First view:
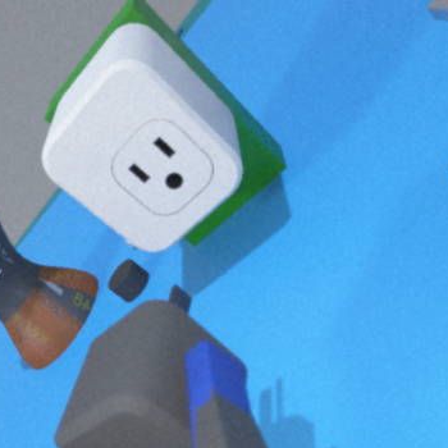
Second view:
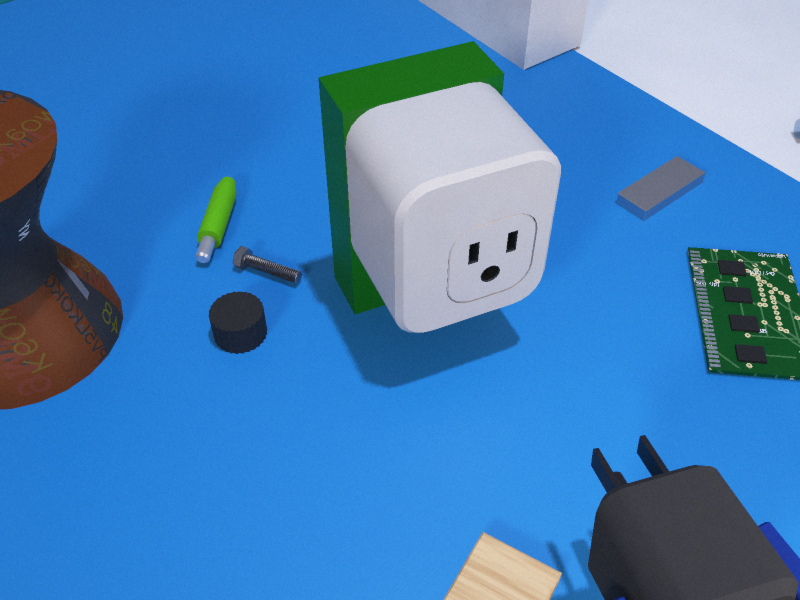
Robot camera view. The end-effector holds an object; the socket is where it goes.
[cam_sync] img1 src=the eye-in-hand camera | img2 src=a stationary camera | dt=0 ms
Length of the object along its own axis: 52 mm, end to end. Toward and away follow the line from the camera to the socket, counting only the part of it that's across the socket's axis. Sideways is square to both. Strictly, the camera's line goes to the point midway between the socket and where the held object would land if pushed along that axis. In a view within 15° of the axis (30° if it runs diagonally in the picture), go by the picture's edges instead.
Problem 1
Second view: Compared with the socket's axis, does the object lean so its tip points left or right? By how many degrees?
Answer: right, 3°
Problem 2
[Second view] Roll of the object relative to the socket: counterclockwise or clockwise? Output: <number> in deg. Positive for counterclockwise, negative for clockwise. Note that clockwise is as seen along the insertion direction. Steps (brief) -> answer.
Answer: Across its tip, its midline runs from (589, 469) to (640, 455)
Matched to the socket, that would run from (589, 468) to (640, 455)
So it's rolled about 1° counterclockwise
=> +1
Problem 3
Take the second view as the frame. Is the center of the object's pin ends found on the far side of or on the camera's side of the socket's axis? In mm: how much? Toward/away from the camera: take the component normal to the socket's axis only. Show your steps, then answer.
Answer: The second view: tip at (615, 462), socket at (491, 259)
The first view: tip at (179, 314), socket at (162, 170)
Let g be the gap along the axis, d the offset away from the second view's camera, and s the offset to the right in the second view
s ≈ -4.7 mm
In the second view it looks 60.4 mm out along the axis: 0.79 g + 0.61 d + 0.01 s = 60.4
In the first view it looks 6.0 mm across the axis (right is positive): 0.97 d + 0.25 s = 6.0
Solving: g = 70.8 mm, d = 7.4 mm
=> far side, 7.4 mm
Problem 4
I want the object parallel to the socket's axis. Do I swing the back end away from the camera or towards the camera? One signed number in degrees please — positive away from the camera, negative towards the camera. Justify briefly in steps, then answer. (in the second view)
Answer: If it were straight, the object would be seen about 67° from end-on
It's seen about 58° from end-on
Its back end leans 67 - 58 = 9° towards the camera, so its tip points away from the camera
=> +9
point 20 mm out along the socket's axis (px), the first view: (161, 199)
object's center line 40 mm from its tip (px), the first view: (150, 425)
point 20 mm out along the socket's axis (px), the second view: (524, 304)
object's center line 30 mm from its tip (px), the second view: (675, 560)
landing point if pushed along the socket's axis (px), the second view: (487, 280)
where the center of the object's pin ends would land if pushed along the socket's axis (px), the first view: (178, 187)
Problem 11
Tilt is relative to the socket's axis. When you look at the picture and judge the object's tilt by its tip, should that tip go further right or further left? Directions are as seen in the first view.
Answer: The tip should go further left.
